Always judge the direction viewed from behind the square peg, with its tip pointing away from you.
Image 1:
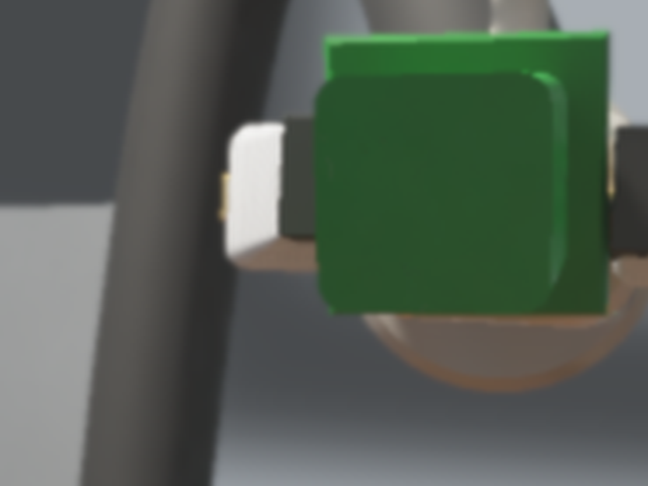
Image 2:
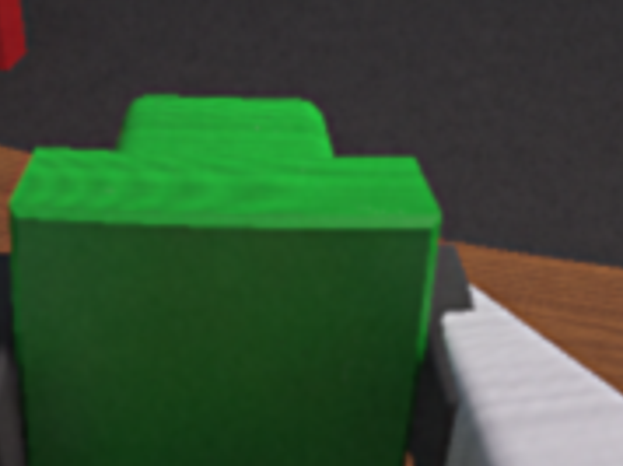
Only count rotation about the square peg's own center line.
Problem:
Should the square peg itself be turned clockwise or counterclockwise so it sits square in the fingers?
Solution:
counterclockwise
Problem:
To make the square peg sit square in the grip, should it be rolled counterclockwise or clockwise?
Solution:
counterclockwise
